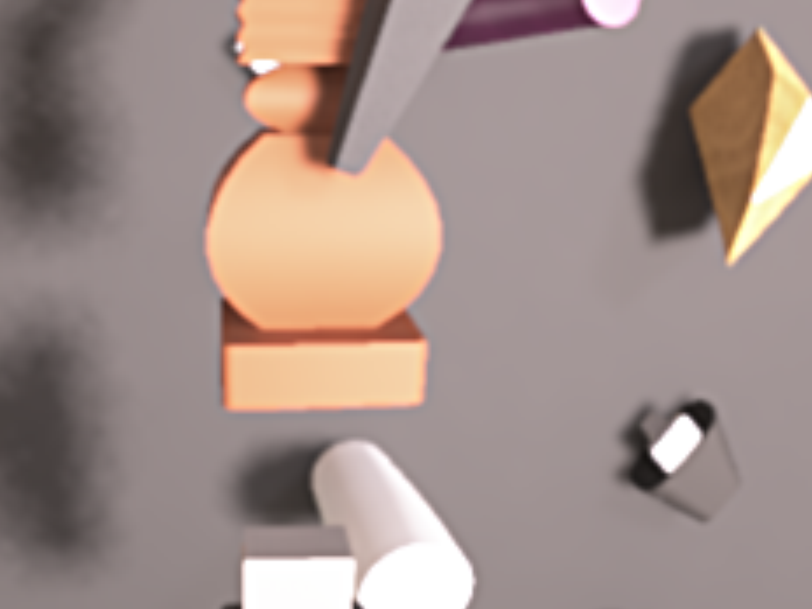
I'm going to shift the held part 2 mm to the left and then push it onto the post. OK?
Not yet. Tilt the held part's rear end 4° further from the camera, pivoting on its leading end. Then make that move, and guide it straight on.

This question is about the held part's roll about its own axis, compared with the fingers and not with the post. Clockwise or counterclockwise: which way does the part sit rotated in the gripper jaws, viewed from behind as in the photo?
Clockwise

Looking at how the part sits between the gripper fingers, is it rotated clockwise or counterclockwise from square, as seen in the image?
Clockwise

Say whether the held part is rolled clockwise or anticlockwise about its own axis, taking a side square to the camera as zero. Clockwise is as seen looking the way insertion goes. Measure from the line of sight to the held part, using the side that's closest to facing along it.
Anticlockwise
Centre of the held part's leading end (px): (315, 377)
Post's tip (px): (296, 543)
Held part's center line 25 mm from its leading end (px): (318, 212)
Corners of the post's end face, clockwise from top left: (243, 526), (345, 525), (353, 559), (244, 561)
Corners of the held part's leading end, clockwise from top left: (220, 351), (392, 348), (423, 404), (222, 410)
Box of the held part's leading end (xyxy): [220, 348, 423, 410]
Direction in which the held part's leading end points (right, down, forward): [0.01, 0.97, 0.26]
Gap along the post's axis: 29 mm
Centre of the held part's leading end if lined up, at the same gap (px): (301, 376)
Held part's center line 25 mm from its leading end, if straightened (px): (318, 210)
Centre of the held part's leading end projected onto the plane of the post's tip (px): (309, 544)
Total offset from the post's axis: 2 mm
